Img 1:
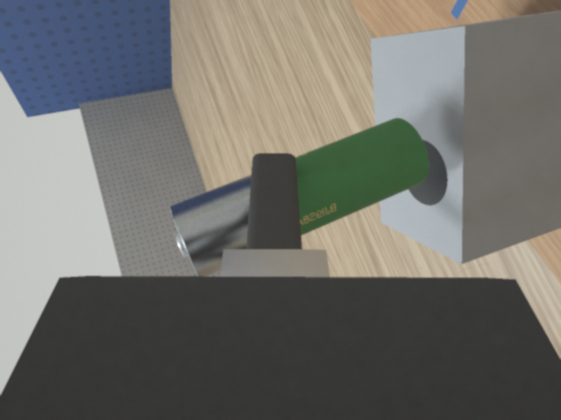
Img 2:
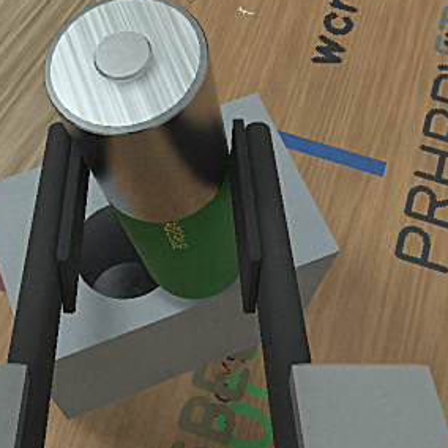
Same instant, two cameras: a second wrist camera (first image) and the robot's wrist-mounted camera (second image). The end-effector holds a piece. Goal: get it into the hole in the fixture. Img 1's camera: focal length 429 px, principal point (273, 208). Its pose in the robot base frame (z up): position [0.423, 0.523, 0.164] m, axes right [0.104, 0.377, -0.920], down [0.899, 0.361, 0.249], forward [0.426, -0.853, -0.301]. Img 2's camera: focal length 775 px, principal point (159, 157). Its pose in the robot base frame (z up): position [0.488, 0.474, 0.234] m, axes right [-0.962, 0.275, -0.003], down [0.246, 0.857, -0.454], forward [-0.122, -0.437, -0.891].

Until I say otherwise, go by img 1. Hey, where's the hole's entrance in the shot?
(423, 172)
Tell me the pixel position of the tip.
(406, 151)
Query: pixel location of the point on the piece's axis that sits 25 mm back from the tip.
(332, 181)
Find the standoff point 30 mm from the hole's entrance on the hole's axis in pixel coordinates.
(346, 193)
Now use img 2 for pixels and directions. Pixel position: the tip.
(196, 249)
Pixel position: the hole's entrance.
(124, 249)
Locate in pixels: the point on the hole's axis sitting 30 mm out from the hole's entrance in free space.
(117, 194)
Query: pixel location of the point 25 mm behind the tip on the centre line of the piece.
(177, 201)
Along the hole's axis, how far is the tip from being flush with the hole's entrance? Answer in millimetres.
14 mm
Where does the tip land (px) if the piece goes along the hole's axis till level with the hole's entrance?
(193, 272)
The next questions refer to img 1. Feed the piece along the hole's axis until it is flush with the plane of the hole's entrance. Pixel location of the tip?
(445, 141)
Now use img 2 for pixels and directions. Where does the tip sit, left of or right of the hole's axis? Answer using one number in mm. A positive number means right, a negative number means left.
+15
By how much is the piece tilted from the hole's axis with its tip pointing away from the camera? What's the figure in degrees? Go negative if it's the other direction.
0
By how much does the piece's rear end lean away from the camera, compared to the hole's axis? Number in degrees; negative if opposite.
0
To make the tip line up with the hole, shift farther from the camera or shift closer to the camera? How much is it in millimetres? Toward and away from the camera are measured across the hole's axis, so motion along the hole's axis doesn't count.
6 mm farther
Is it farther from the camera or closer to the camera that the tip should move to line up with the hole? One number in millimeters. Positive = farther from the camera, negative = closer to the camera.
+6
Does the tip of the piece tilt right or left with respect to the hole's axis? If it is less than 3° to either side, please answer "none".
Right
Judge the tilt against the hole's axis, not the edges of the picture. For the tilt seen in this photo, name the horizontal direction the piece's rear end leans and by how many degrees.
Left, 10°
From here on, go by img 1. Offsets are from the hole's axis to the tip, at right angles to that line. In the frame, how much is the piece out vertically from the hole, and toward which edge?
8 mm, toward the top edge
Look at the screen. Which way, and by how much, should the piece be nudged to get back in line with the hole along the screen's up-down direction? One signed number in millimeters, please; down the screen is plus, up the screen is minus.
+8 mm
